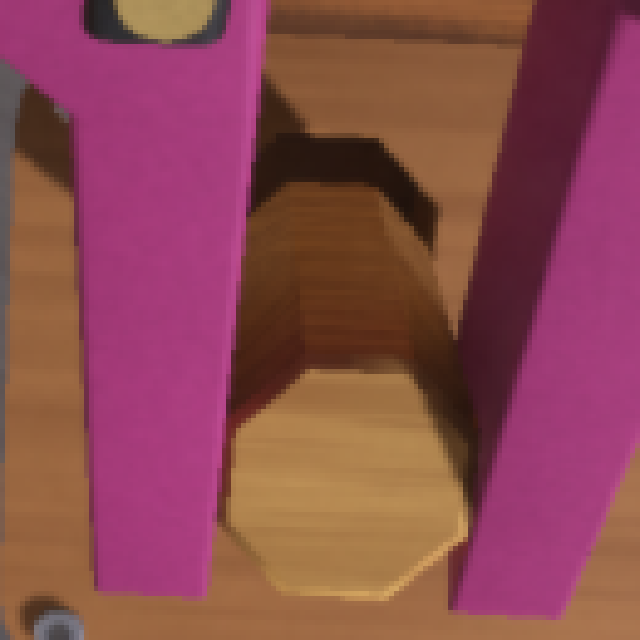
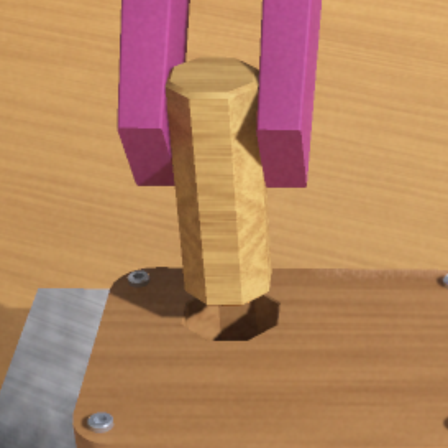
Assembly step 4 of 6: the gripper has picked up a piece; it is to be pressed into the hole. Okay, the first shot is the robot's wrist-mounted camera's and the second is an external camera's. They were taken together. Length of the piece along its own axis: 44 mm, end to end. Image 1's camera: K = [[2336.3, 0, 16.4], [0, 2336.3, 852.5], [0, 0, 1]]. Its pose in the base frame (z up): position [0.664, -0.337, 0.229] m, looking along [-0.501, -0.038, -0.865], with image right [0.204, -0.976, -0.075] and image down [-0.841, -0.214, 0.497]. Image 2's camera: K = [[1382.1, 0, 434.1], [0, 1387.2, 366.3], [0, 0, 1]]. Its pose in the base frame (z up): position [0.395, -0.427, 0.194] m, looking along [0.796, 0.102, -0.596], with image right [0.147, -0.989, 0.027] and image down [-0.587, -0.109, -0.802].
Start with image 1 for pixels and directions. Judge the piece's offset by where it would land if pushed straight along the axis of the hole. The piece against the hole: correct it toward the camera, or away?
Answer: toward the camera

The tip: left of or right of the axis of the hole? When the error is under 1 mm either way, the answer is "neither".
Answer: neither
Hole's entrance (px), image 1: x=319, y=249
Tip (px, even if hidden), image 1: x=321, y=283
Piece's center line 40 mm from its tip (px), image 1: x=343, y=460
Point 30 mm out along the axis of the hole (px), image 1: x=334, y=364
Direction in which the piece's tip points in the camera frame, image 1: [0.08, -0.50, 0.86]
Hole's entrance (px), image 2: x=231, y=313
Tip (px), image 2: x=228, y=285
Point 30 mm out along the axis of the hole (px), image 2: x=221, y=179
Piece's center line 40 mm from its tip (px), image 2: x=214, y=96
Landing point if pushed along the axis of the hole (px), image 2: x=231, y=315
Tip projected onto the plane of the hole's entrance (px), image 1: x=318, y=258

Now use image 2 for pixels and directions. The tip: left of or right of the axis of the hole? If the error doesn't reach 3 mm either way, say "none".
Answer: none

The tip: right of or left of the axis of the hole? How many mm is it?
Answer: 0 mm
